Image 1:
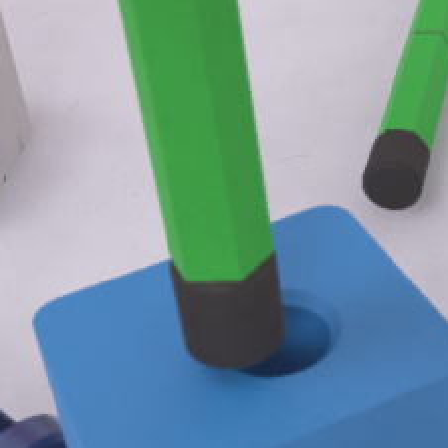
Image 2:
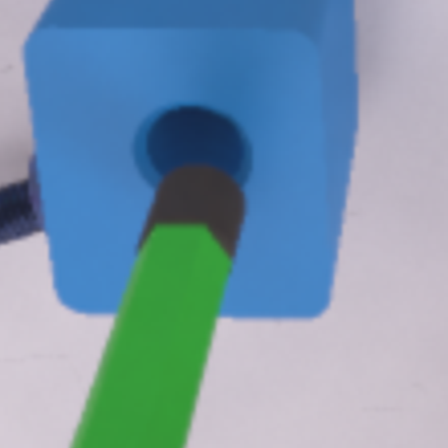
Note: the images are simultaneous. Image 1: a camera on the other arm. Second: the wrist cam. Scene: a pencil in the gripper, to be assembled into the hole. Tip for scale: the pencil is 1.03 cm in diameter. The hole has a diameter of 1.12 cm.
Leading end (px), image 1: [236, 340]
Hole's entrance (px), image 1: [276, 331]
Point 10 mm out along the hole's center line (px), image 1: [264, 254]
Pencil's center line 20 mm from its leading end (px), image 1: [208, 177]
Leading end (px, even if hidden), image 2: [202, 198]
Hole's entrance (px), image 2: [192, 154]
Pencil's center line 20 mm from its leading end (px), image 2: [167, 315]
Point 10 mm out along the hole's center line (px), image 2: [175, 206]
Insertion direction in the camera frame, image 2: [0.08, -0.38, 0.92]
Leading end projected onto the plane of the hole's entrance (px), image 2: [204, 190]
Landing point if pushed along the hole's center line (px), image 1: [238, 353]
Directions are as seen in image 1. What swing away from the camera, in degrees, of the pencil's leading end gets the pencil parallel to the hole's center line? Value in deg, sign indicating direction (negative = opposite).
0
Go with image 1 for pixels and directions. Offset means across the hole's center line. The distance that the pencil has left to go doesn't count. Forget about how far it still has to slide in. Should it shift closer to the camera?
No
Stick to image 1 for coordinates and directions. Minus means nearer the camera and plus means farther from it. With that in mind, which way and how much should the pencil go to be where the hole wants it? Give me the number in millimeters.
+2.3 mm
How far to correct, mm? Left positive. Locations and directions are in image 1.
-4.2 mm
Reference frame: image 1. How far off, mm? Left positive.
4.2 mm
